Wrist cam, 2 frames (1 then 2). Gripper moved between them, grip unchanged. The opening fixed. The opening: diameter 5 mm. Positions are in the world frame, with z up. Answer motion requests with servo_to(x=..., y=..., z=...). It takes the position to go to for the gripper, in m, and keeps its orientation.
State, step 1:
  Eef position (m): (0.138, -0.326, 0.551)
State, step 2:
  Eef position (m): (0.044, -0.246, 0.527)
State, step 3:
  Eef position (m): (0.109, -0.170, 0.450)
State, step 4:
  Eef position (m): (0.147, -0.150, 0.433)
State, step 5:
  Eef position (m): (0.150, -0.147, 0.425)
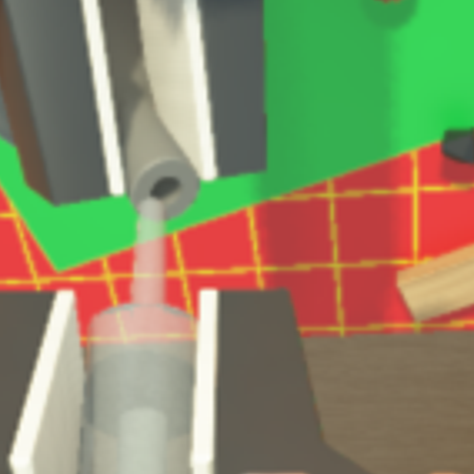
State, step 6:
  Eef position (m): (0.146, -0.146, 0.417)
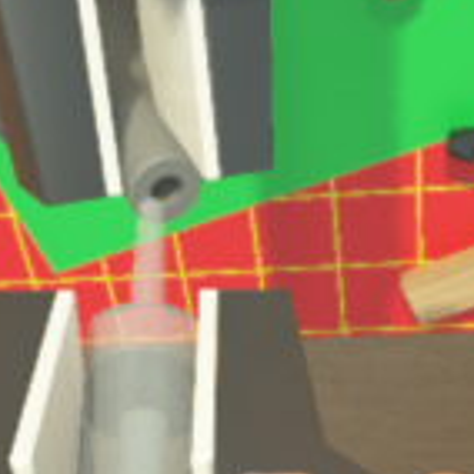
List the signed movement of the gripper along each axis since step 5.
(-0.004, 0.001, -0.008)
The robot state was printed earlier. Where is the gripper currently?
(0.146, -0.146, 0.417)
